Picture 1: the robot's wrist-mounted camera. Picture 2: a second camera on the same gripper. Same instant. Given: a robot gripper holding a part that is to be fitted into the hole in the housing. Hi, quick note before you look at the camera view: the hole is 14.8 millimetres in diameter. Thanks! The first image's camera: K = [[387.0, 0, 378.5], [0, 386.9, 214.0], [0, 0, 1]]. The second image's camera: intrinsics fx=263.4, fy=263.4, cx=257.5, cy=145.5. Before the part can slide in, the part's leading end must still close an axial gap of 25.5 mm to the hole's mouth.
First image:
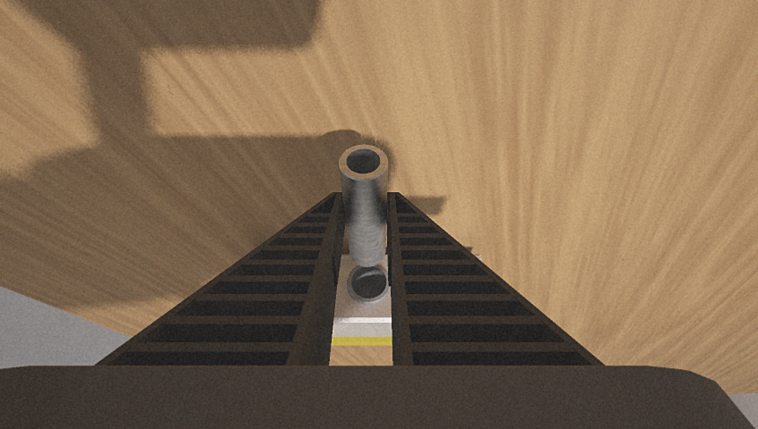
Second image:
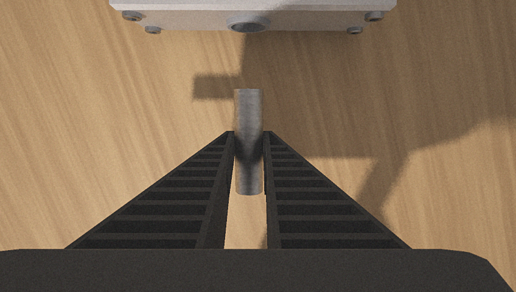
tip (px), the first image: [367, 250]
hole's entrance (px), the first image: [368, 281]
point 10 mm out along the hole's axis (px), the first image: [368, 270]
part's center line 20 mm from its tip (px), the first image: [366, 219]
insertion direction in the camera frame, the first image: [0.00, 0.58, 0.81]
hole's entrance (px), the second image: [248, 27]
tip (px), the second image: [248, 89]
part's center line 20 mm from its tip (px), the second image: [248, 134]
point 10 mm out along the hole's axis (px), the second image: [248, 52]
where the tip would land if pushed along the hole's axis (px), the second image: [248, 27]
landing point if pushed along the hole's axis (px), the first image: [368, 281]
